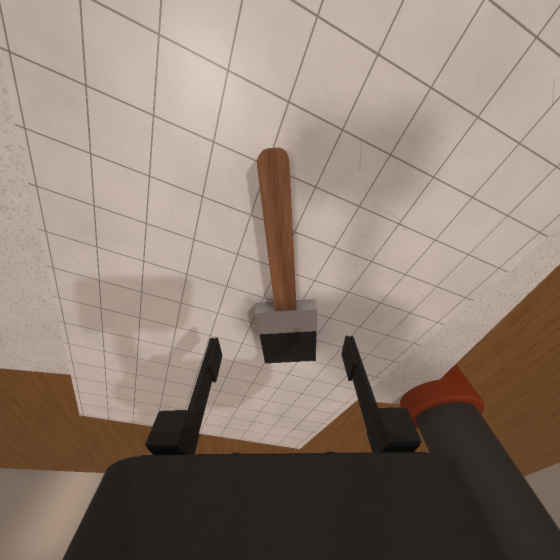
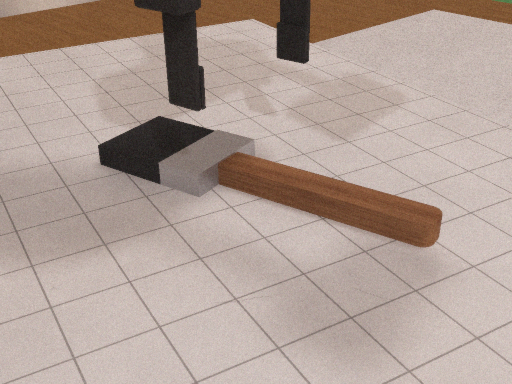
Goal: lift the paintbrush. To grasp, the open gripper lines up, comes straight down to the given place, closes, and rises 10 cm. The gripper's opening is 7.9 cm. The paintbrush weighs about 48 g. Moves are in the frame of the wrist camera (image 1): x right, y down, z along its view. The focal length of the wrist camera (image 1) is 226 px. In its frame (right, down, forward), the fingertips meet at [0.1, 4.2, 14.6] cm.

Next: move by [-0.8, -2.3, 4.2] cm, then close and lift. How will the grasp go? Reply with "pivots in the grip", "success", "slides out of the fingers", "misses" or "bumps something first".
success

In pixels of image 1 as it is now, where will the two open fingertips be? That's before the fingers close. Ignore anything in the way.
[224, 303] and [319, 302]

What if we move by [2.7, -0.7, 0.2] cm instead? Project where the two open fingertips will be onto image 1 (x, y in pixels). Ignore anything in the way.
[262, 335] and [382, 333]

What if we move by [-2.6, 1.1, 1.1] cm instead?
[187, 357] and [300, 355]

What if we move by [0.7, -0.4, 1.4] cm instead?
[236, 334] and [348, 333]

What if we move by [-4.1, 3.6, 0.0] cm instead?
[157, 401] and [280, 400]

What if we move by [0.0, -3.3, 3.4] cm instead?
[231, 292] and [330, 291]

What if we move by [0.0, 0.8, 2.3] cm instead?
[228, 347] and [334, 346]

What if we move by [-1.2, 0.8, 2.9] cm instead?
[214, 345] and [316, 344]

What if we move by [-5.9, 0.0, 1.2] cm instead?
[140, 341] and [253, 340]
